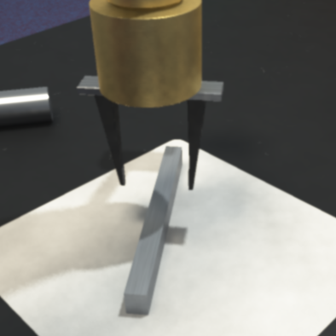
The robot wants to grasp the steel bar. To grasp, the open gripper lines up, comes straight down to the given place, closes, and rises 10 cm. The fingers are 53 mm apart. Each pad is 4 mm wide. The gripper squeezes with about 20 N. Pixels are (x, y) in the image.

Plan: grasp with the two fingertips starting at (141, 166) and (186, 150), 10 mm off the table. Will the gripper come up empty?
Yes.
